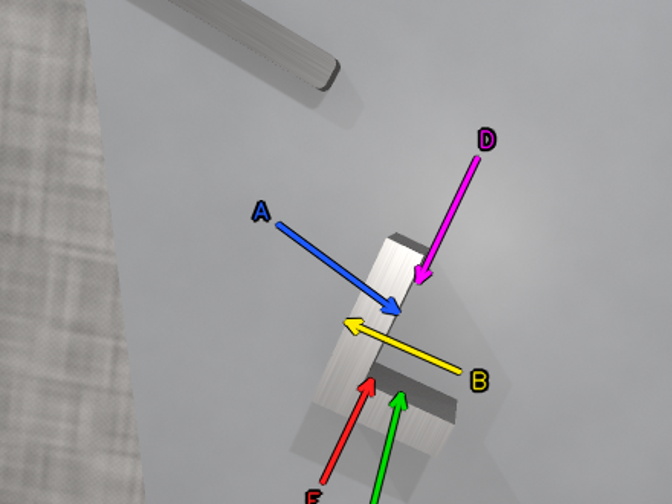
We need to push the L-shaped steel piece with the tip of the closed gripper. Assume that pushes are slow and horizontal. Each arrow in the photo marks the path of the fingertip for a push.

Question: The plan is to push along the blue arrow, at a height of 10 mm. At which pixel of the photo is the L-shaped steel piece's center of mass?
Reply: (384, 352)

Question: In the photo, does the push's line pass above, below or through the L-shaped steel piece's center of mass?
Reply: Above it

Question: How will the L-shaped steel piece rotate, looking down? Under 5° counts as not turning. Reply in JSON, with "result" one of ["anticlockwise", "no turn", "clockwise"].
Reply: {"result": "clockwise"}
